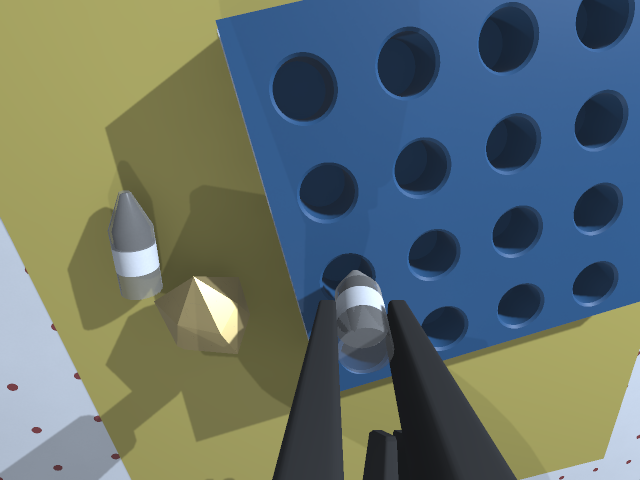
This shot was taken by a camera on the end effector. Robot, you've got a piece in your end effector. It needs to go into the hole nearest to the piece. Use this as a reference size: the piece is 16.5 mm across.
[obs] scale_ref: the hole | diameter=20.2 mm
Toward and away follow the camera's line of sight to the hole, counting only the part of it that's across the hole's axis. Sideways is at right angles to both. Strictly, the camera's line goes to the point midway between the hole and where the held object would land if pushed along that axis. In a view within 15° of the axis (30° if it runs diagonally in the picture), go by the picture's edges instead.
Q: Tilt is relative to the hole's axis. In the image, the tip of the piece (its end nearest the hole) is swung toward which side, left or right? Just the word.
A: right
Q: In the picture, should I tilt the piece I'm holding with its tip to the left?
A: Yes
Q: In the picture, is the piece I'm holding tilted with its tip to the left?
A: No
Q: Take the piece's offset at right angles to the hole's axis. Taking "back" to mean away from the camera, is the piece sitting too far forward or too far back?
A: too far forward
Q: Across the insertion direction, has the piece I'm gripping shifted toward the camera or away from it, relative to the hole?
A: It has shifted toward the camera.
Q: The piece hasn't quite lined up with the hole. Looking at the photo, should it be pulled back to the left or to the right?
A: It should be pulled back to the left.
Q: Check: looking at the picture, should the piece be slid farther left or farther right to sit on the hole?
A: Farther left
